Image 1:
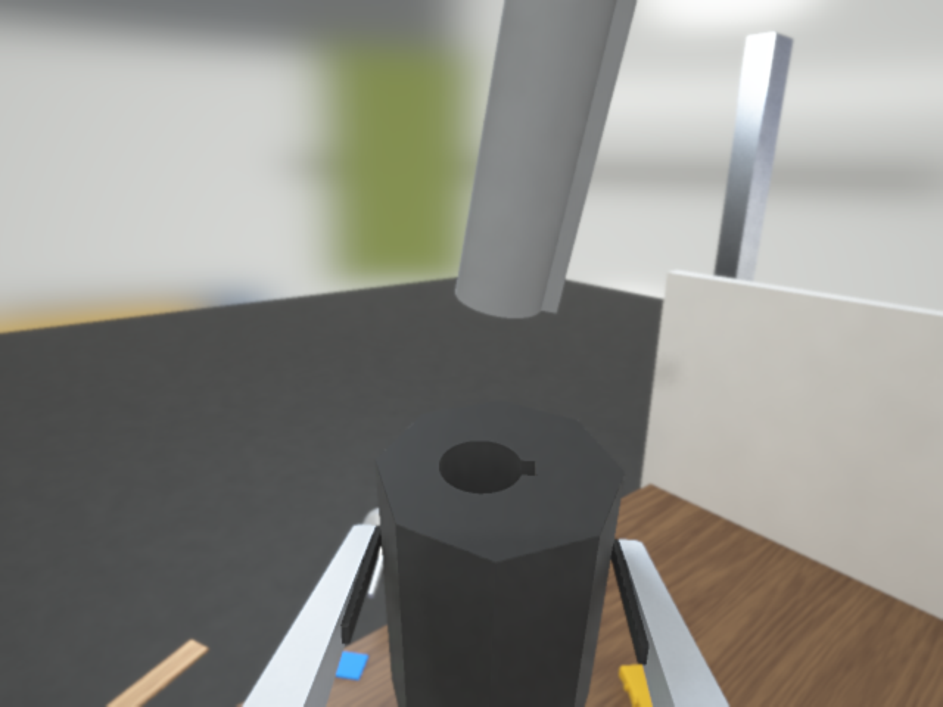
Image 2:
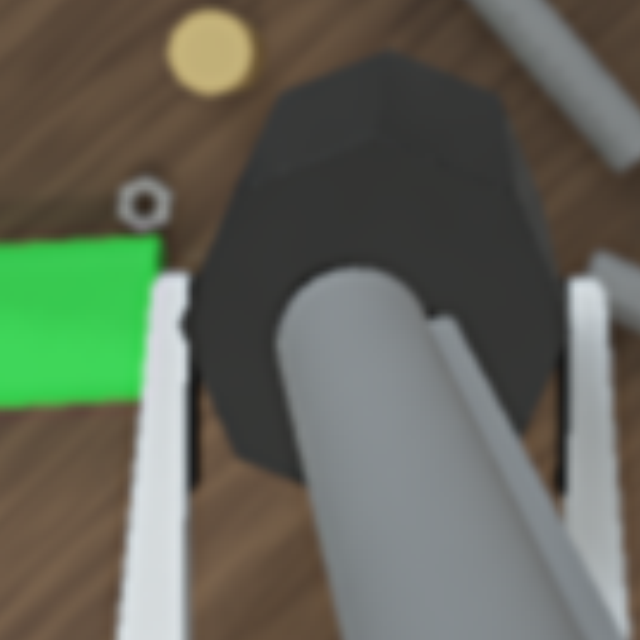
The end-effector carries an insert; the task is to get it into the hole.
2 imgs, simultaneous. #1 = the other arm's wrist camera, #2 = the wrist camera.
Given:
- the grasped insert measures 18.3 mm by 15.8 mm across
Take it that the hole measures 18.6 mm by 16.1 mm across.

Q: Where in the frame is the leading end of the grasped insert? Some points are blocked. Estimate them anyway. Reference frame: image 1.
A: x=498, y=298
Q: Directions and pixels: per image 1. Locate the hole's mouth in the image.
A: x=480, y=465
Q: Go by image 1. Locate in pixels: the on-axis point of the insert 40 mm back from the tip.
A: x=549, y=52
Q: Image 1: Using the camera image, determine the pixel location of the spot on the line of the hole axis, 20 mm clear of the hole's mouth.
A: x=483, y=374
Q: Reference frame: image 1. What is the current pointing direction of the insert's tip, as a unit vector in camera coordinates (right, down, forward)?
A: [-0.16, 0.87, 0.46]
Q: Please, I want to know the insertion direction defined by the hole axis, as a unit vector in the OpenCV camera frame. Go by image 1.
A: [-0.01, 0.89, 0.45]
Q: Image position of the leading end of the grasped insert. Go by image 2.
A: x=353, y=341
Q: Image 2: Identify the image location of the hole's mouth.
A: x=346, y=329
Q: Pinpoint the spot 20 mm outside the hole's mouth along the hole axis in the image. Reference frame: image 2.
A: x=337, y=383
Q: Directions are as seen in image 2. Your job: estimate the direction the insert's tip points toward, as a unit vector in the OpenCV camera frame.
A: [-0.15, -0.18, 0.97]
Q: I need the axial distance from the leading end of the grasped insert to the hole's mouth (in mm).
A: 31 mm
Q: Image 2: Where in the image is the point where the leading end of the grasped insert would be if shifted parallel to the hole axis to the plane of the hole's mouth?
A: x=364, y=263
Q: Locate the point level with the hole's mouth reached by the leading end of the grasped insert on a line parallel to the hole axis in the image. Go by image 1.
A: x=493, y=440
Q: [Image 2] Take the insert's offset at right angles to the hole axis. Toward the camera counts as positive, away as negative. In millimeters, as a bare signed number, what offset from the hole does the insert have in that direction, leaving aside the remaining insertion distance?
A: 9
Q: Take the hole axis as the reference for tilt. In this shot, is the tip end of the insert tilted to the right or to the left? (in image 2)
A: It's tilted to the left.
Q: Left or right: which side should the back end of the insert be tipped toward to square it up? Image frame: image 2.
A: Left
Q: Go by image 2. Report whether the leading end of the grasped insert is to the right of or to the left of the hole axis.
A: Right
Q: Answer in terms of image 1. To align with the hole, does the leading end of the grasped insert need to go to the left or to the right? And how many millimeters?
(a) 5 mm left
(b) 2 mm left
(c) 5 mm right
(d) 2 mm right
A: b
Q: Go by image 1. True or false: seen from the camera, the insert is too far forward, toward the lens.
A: False
